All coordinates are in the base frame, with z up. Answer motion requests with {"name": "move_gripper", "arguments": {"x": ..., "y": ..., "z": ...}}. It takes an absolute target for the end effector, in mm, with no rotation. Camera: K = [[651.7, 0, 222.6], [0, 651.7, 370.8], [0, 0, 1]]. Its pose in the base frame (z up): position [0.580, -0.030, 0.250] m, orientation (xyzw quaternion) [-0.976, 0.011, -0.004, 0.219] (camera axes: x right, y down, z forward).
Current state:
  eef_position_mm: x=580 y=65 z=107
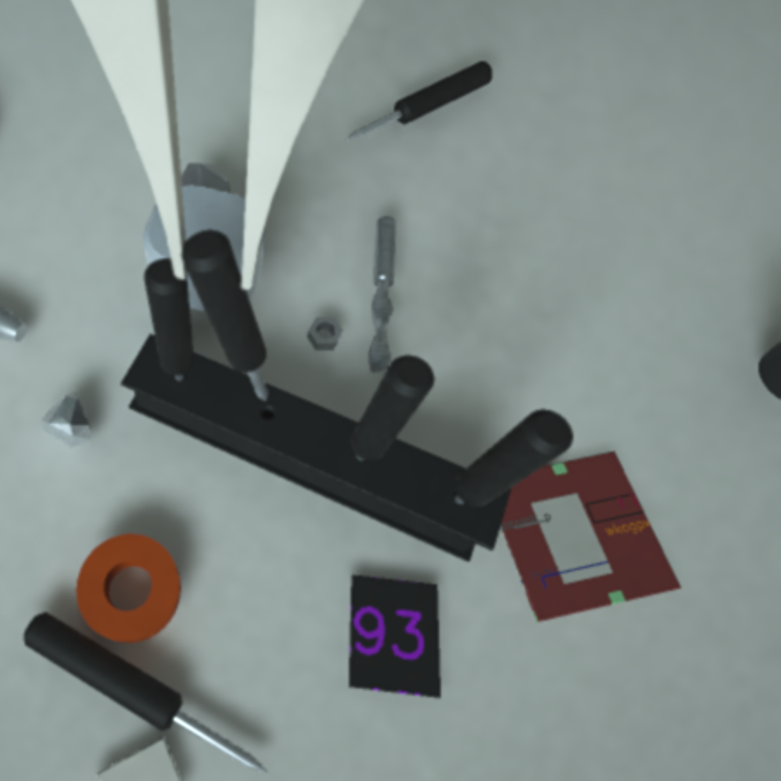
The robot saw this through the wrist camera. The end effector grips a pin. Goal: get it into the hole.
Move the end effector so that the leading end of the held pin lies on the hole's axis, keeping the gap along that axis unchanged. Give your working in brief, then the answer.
Now at x=580 y=65 z=107
Move by x=1 y=-3 z=0
x: 580 + 1 = 581
y: 65 - 3 = 62
z: 107 + 0 = 107
Final answer: {"name": "move_gripper", "arguments": {"x": 581, "y": 62, "z": 107}}
